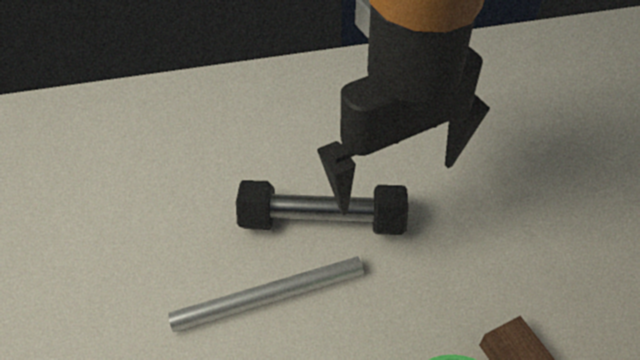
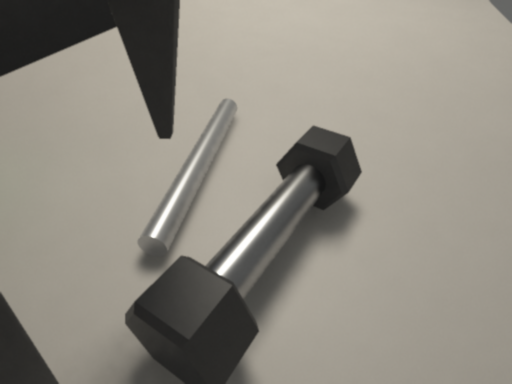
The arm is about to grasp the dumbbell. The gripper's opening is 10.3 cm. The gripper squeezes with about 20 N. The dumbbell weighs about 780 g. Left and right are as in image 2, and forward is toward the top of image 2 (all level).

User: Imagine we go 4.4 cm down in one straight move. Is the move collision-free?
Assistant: Yes.
